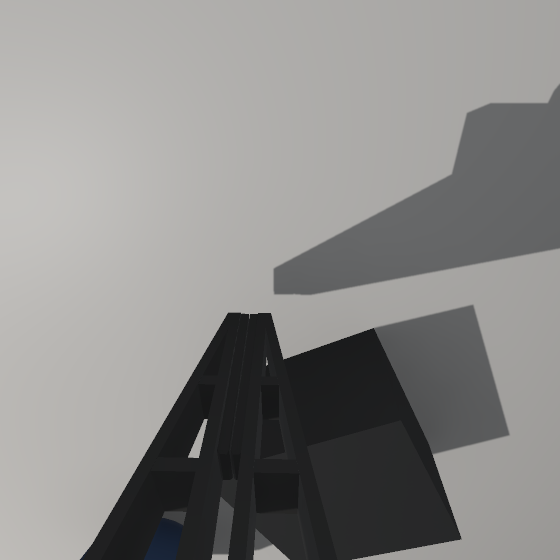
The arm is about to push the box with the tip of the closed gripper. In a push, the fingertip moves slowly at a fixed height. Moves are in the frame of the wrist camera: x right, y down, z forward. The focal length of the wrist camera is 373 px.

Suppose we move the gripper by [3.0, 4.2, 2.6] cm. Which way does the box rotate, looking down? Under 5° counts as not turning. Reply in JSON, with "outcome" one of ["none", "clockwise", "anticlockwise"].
{"outcome": "clockwise"}
